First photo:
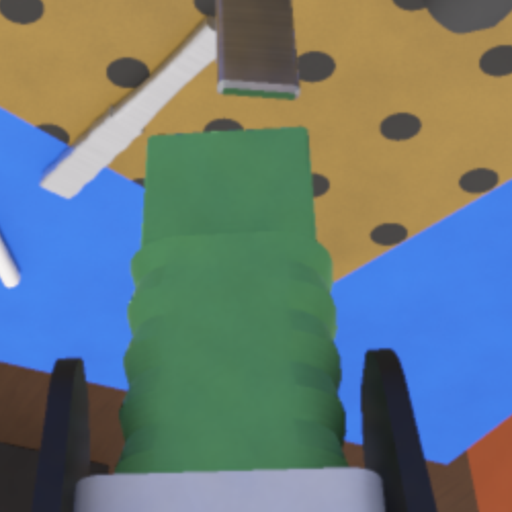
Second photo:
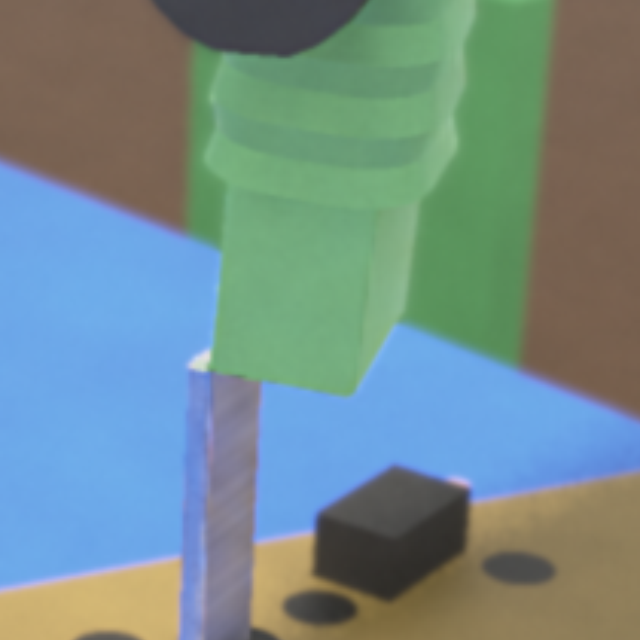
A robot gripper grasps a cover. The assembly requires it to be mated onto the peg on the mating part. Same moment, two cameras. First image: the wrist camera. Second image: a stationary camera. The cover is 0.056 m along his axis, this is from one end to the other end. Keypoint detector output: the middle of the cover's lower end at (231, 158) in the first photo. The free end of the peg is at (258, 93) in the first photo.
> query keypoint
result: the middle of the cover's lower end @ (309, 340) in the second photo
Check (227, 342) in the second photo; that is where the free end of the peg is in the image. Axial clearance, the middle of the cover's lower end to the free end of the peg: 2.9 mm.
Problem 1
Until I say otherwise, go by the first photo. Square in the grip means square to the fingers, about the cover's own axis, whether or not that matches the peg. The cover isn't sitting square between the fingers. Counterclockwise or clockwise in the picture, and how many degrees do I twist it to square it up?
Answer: Clockwise, 6°

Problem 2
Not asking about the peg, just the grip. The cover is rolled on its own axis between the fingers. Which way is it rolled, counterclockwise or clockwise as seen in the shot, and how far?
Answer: Counterclockwise, 6°

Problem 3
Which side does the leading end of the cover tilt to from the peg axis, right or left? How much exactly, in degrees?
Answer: 1° right

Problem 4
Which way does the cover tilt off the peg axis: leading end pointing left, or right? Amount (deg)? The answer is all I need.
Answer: 1° right

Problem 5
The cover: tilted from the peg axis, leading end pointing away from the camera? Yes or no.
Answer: No

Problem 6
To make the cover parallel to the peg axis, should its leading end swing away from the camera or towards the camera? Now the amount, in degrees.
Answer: 4° away

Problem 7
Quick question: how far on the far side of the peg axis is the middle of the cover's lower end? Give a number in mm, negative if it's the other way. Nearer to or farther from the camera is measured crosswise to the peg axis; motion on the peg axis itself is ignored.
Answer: +8

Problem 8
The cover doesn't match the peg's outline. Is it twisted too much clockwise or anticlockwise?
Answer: anticlockwise
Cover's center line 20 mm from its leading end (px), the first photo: (232, 318)
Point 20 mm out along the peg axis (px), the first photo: (266, 241)
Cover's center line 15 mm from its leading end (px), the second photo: (331, 155)
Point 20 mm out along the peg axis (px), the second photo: (237, 97)
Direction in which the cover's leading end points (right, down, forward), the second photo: [-0.07, 0.86, 0.50]
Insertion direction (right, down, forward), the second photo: [-0.01, 0.88, 0.47]
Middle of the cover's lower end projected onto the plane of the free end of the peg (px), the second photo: (307, 374)
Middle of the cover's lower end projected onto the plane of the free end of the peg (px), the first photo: (230, 139)
